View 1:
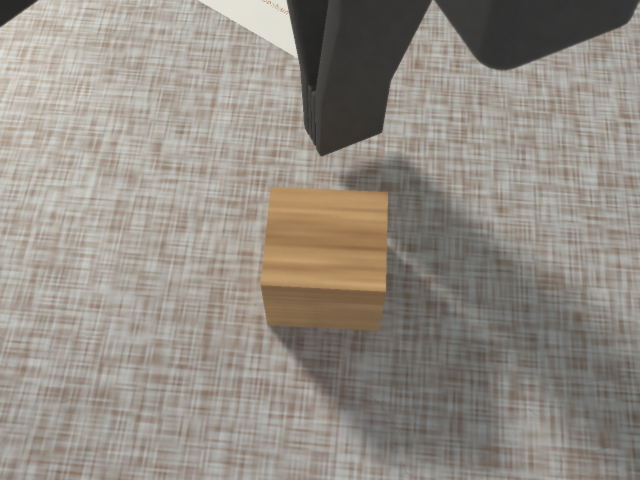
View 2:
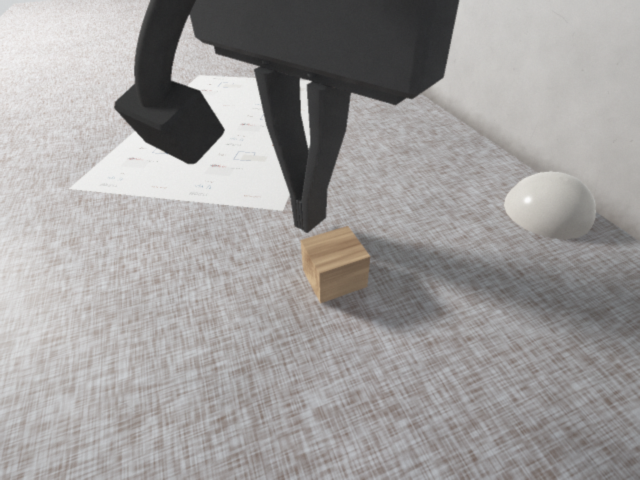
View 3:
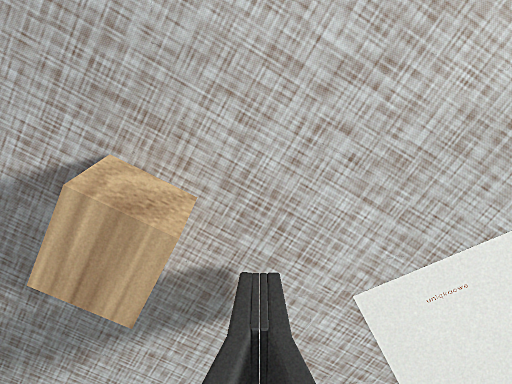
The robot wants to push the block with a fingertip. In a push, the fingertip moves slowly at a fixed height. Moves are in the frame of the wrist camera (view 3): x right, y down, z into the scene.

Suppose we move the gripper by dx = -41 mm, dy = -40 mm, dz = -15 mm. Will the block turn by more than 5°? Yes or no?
Yes
